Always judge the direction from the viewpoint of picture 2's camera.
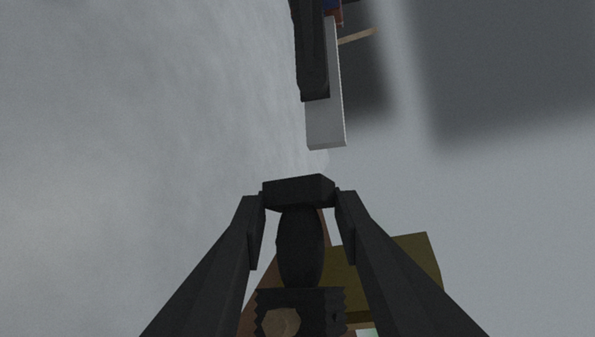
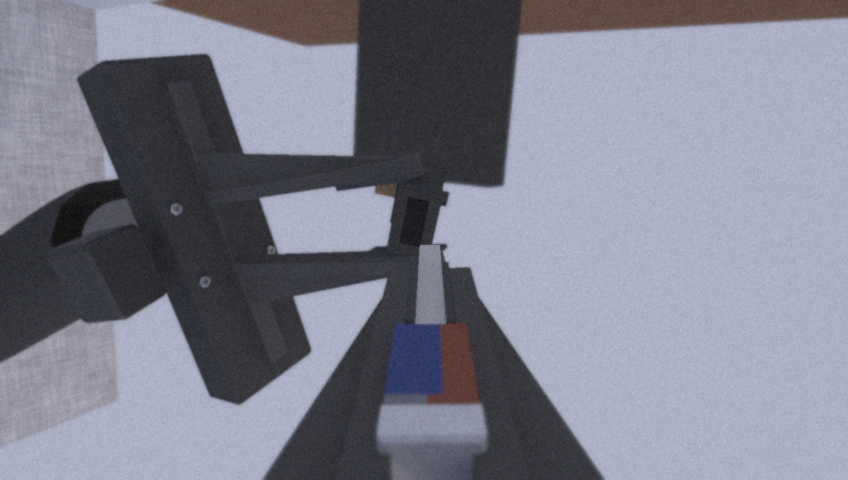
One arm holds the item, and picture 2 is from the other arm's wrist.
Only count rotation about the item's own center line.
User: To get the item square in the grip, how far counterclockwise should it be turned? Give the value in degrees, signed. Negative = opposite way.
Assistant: +26

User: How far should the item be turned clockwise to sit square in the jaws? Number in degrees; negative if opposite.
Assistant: -26

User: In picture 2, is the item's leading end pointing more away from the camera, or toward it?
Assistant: Toward
